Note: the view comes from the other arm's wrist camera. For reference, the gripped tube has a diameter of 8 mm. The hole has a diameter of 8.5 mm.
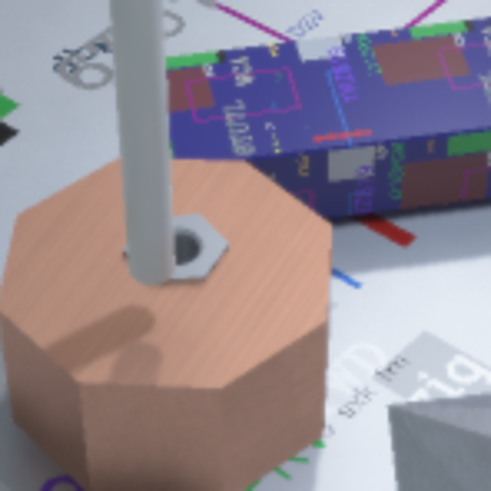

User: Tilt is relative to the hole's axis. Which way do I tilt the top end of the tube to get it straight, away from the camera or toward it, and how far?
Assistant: Away from the camera, 2 degrees
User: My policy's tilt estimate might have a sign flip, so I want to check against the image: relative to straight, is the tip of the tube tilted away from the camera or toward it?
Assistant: The tip is tilted away from the camera.
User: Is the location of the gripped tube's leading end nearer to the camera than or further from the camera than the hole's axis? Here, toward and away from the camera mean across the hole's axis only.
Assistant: Nearer
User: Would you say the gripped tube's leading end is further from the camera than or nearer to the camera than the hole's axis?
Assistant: Nearer
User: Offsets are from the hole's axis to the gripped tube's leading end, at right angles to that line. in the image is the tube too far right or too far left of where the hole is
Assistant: too far left
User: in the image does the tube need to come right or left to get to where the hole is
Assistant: right
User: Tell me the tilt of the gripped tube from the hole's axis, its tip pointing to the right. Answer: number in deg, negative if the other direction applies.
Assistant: 0
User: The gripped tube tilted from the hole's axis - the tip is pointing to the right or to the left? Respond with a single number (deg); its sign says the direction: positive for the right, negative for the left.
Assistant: 0
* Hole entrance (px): (175, 246)
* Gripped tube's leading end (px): (151, 268)
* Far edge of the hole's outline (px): (174, 230)
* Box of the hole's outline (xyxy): [152, 230, 199, 262]
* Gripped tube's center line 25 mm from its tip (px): (145, 160)
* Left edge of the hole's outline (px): (152, 247)
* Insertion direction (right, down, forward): [0.06, 0.70, 0.72]
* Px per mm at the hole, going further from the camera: 3.8
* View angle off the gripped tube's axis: 44°
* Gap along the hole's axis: 9 mm
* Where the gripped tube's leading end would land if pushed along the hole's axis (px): (154, 307)
